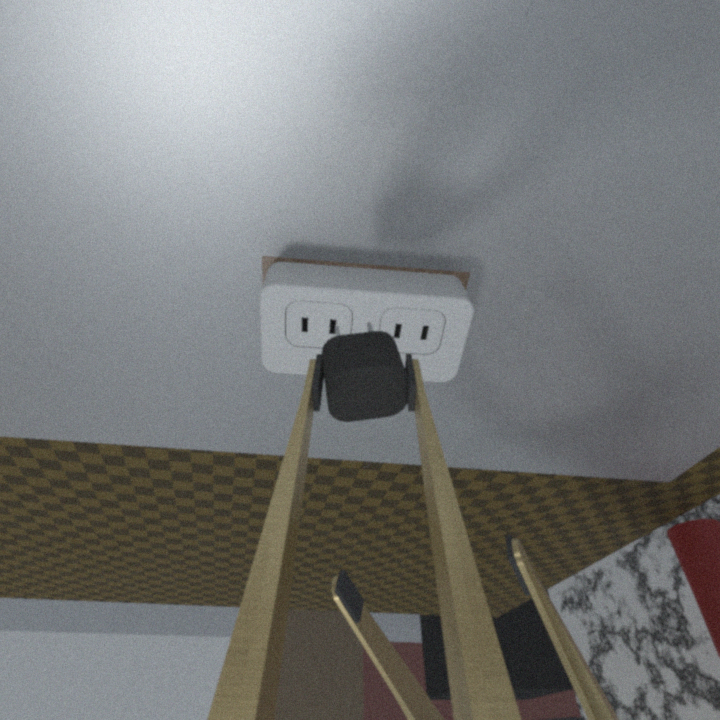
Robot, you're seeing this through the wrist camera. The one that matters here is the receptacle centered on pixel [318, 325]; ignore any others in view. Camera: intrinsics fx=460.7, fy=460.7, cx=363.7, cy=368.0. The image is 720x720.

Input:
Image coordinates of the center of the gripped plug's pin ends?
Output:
(353, 330)

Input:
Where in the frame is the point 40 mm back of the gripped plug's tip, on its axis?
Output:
(367, 393)

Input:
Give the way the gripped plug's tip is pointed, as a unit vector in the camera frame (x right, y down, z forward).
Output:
[-0.14, -0.58, 0.80]

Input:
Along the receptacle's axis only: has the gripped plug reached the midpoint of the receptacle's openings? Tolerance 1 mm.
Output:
no

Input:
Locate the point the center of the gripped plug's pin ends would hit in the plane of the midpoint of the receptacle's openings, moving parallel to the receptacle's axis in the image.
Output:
(351, 302)

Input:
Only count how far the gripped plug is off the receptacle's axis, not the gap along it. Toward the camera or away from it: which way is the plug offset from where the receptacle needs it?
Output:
Toward

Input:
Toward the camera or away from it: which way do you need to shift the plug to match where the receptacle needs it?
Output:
Away

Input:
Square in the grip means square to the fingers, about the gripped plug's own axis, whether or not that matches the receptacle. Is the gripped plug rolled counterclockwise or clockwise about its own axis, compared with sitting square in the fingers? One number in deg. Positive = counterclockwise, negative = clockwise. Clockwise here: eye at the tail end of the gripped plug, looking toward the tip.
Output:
3

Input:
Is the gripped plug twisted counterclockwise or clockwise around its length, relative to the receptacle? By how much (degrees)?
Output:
counterclockwise, 9 degrees

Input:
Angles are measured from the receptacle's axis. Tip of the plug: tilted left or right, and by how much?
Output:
Left by 5°

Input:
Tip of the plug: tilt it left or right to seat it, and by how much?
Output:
Right by 5°
